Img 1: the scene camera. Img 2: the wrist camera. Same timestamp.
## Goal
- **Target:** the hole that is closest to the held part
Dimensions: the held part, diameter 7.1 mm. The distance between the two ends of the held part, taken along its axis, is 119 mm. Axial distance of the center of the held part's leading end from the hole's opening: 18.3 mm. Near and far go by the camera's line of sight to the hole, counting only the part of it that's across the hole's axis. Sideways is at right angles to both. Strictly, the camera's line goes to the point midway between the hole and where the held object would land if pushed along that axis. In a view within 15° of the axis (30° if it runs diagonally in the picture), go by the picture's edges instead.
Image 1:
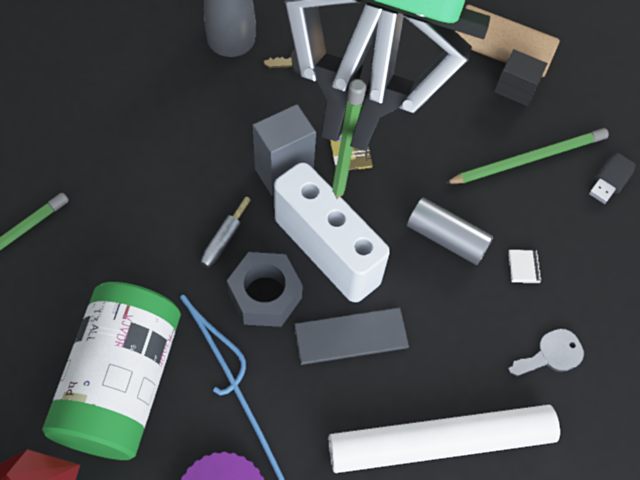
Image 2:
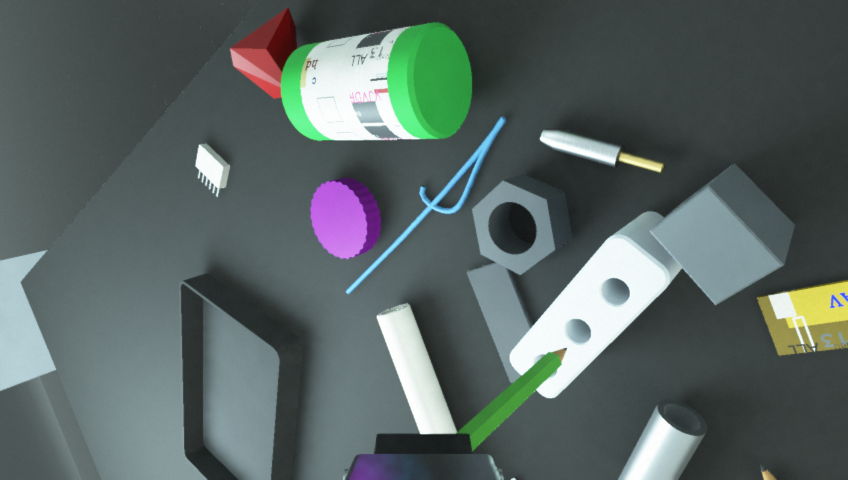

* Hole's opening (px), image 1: x=336, y=218
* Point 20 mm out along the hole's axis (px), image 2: x=557, y=351
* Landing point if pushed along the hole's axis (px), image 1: x=335, y=213
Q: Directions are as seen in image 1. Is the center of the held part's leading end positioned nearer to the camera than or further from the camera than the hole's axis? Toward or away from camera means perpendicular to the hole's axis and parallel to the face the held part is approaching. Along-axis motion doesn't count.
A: Further
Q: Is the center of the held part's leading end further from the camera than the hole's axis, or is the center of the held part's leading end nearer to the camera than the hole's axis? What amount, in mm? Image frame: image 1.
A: Further, 2.9 mm
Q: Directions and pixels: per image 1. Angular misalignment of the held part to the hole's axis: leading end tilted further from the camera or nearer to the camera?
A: Further
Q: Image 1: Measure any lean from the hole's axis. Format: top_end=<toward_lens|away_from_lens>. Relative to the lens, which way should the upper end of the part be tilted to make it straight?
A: top_end=away_from_lens
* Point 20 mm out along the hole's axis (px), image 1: x=338, y=202
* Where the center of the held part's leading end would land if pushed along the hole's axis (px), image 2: x=584, y=329
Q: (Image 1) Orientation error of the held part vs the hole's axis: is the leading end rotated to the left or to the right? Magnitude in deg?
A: Left, 1°
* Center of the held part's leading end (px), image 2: x=566, y=348
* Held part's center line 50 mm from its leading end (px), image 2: x=491, y=417
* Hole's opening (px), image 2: x=577, y=331
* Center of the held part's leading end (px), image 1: x=336, y=198
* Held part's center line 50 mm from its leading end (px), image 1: x=344, y=158
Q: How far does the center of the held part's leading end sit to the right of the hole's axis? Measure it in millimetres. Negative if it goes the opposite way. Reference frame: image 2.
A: 1.3
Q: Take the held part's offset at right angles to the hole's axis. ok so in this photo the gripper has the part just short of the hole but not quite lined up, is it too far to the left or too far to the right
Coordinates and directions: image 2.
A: too far to the right
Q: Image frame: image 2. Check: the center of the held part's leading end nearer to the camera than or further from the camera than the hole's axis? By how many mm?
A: Nearer, 2.8 mm
